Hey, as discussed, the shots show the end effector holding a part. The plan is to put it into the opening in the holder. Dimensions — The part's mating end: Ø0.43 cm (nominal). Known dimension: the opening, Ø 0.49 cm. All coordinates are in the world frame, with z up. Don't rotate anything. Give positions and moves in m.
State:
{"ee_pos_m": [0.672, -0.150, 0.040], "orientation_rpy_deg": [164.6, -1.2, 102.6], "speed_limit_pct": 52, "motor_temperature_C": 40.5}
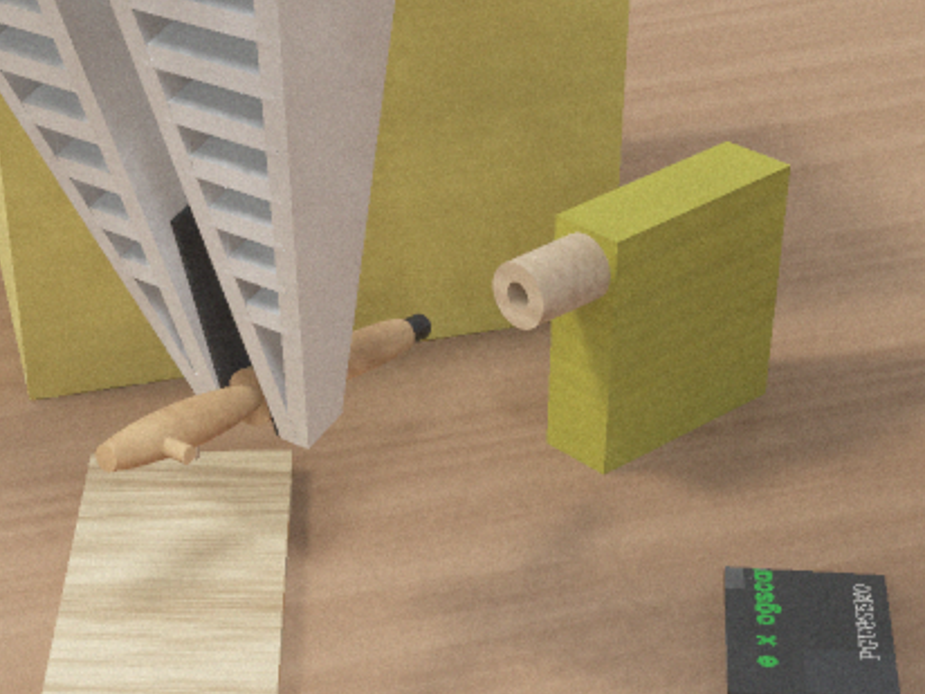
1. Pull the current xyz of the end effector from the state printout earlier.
[0.672, -0.150, 0.040]

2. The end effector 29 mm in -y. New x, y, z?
[0.672, -0.179, 0.040]
